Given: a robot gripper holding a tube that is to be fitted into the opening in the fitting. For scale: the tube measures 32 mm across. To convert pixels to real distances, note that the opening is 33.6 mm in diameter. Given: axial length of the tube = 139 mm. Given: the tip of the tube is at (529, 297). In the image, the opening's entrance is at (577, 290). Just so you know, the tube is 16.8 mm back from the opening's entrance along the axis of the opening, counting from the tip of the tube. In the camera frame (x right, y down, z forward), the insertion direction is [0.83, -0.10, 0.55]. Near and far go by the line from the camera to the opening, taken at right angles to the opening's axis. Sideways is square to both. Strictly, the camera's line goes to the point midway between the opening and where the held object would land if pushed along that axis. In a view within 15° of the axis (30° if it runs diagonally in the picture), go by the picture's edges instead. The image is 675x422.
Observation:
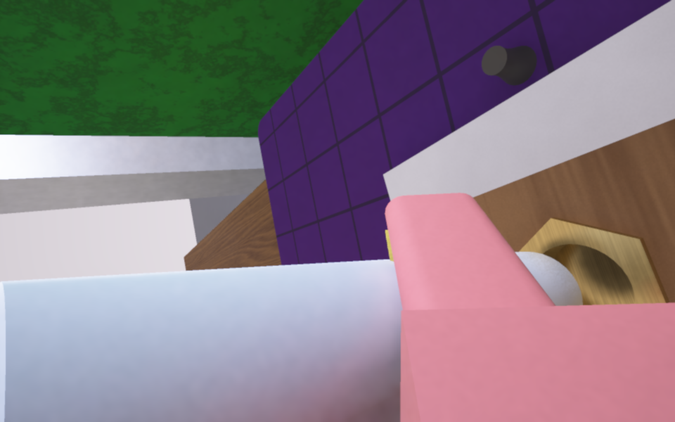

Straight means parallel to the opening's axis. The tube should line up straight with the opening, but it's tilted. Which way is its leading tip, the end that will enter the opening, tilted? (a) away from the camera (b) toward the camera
a

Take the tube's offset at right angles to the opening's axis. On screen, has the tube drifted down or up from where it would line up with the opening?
Up

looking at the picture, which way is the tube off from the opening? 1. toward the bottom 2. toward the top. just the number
2

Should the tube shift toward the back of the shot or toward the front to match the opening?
Toward the front

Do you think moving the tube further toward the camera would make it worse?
No

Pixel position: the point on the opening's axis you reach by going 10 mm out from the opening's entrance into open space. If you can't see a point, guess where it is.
(563, 296)

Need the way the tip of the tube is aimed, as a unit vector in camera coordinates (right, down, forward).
[0.71, 0.06, 0.70]

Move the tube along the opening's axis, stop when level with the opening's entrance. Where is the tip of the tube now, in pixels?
(552, 286)

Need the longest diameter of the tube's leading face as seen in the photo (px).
102 px

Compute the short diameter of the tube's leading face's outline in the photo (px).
87 px

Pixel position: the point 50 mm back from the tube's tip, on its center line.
(464, 318)

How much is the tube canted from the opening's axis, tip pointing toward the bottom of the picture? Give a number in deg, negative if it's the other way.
1.5

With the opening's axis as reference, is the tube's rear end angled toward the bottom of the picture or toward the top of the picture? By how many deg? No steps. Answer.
Up, 1.5°
